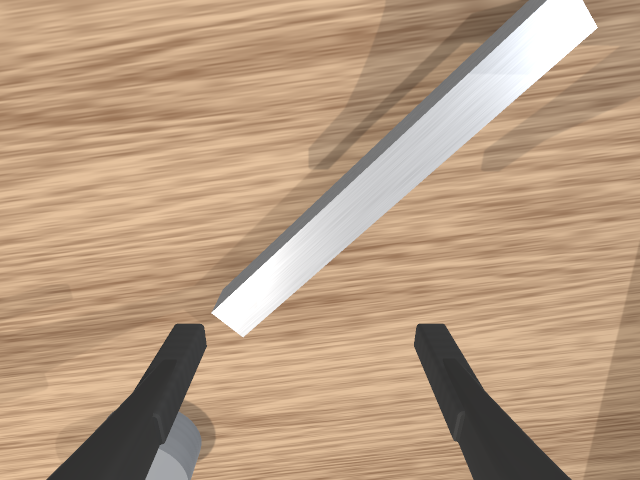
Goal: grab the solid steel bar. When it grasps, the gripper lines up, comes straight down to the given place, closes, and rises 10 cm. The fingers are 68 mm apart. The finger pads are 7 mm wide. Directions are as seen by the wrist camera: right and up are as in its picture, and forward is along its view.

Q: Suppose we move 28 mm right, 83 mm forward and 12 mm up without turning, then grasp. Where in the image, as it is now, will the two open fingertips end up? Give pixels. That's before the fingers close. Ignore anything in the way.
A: [303, 274] and [422, 274]

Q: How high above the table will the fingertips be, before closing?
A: 4 mm

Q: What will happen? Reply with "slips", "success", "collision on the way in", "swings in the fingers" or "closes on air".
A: collision on the way in
